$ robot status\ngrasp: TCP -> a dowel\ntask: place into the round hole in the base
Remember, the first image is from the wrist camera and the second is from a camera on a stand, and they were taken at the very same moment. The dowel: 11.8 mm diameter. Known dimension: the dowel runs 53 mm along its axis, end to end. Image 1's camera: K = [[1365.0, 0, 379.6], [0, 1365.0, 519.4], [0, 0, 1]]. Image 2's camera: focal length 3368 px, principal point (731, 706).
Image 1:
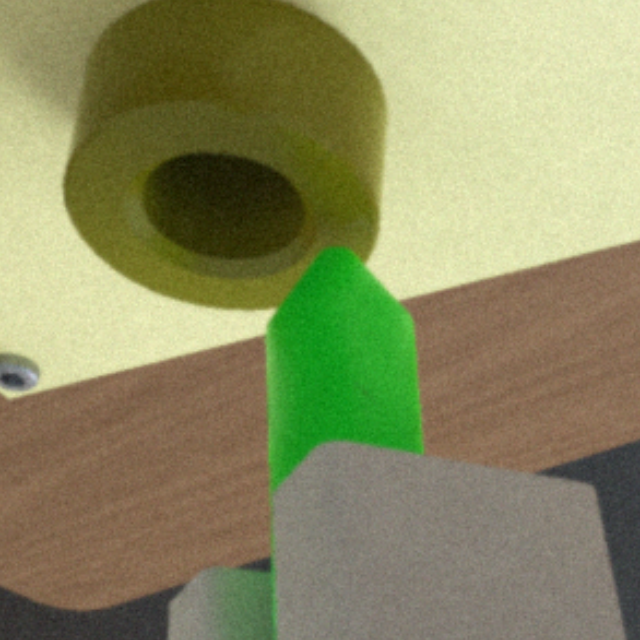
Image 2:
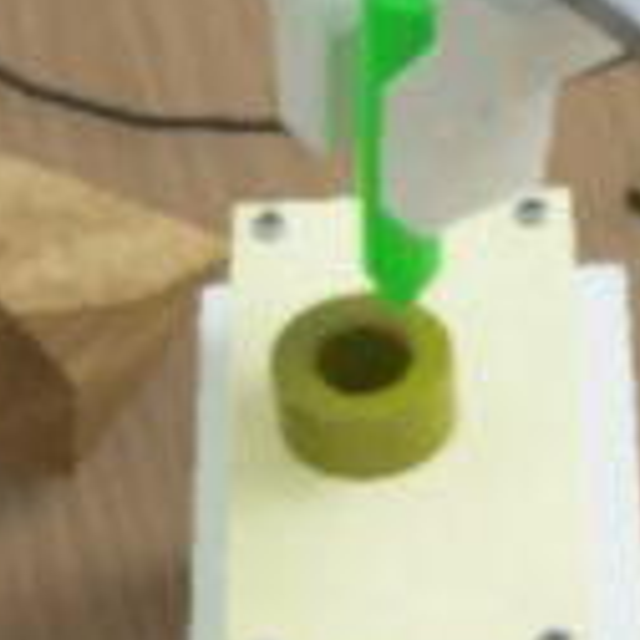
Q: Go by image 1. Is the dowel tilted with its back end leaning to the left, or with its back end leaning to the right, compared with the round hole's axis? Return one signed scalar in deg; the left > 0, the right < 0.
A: -7

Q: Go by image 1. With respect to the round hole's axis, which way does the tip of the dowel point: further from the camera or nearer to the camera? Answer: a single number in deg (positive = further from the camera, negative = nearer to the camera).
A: -2

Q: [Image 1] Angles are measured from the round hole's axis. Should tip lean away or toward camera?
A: away
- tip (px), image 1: (336, 257)
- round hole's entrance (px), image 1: (221, 219)
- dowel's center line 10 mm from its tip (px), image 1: (341, 362)
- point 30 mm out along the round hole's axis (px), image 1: (177, 548)
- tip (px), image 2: (400, 302)
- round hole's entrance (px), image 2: (361, 354)
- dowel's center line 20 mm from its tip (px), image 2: (403, 189)
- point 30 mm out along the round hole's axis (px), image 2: (340, 195)
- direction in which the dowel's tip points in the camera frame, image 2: [-0.09, 0.68, 0.73]
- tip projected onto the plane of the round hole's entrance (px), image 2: (401, 312)
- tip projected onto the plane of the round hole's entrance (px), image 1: (337, 237)

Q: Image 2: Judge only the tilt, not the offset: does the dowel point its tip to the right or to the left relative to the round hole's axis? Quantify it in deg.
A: 6° left

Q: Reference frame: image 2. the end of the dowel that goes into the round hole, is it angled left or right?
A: left
